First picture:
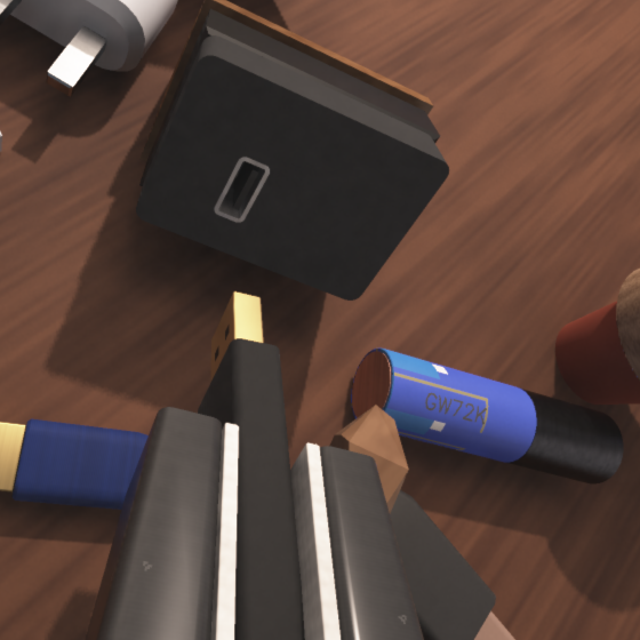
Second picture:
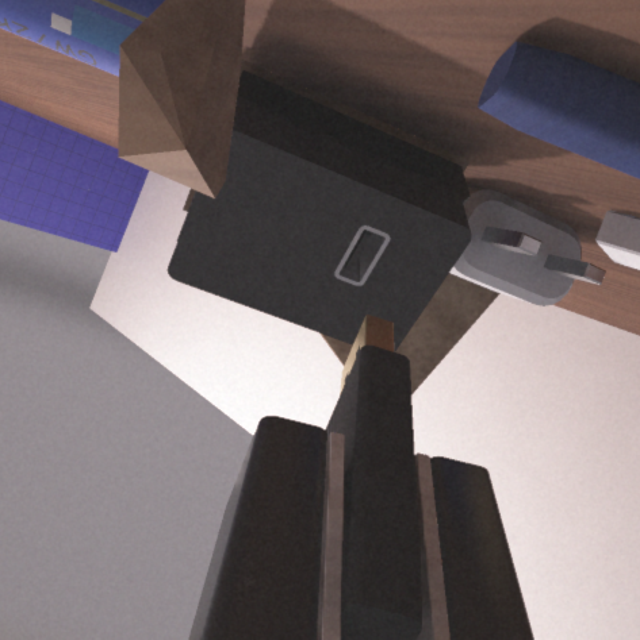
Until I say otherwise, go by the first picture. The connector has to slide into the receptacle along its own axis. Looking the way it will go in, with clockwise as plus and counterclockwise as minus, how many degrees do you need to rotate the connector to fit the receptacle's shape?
+6°
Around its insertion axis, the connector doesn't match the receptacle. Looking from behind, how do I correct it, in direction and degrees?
Clockwise by 6°
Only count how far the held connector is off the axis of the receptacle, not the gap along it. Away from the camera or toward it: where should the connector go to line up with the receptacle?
Toward it
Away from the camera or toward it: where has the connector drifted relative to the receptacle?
Away from it
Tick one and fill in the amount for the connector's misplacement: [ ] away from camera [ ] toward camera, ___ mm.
Away from camera, 5 mm
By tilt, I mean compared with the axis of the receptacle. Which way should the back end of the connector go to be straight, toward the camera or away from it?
Toward the camera, by 6°.
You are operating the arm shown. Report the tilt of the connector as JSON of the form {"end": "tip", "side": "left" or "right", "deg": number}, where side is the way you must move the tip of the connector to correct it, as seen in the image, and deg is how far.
{"end": "tip", "side": "right", "deg": 2}
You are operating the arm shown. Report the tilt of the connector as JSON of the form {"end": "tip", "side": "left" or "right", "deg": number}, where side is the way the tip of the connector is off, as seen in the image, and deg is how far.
{"end": "tip", "side": "left", "deg": 2}
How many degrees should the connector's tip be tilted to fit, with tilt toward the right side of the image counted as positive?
2°
